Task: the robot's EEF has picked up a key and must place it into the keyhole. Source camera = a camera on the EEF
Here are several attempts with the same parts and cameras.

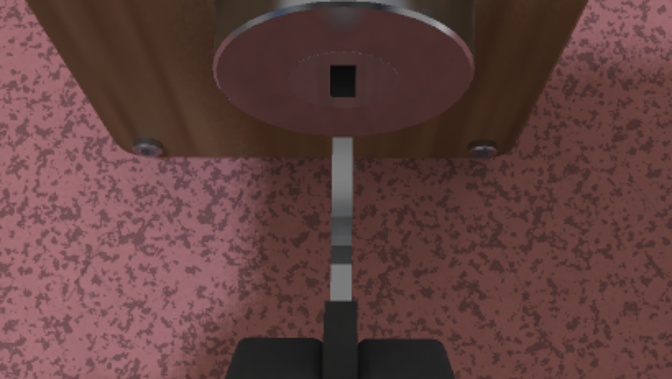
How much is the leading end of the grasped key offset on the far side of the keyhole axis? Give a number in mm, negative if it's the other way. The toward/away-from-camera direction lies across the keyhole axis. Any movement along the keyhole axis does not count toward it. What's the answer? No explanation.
0.0
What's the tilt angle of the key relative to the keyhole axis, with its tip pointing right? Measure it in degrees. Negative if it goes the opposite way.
0.0
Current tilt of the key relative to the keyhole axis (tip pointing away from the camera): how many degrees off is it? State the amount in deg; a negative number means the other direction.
0.0
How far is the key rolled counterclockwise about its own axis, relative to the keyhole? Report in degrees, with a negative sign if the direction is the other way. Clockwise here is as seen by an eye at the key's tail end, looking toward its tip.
0.0
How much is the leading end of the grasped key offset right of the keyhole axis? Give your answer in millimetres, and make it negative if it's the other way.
0.0
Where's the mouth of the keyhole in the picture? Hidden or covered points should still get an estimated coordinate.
[343, 81]
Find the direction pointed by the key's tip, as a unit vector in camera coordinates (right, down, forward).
[0.01, -0.99, 0.16]

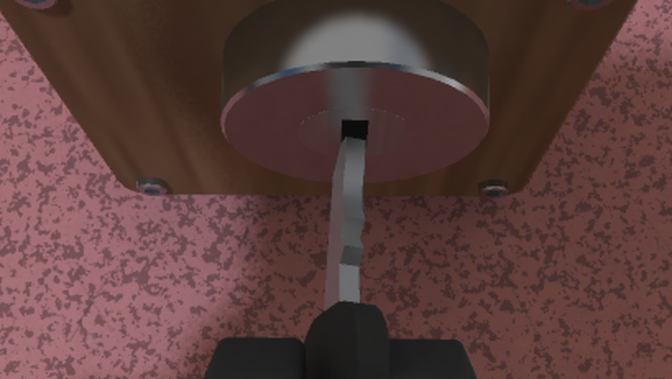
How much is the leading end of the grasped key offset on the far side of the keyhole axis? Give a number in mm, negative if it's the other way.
1.4
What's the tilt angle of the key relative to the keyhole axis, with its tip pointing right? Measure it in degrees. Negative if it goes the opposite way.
3.2
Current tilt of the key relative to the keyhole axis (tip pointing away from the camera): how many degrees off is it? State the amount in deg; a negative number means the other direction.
0.1
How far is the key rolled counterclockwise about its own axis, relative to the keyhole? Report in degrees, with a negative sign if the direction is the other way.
-17.7
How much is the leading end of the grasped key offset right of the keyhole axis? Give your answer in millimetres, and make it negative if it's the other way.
-0.1
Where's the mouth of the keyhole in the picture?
[354, 134]
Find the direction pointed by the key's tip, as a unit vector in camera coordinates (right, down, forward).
[0.07, -0.98, 0.16]
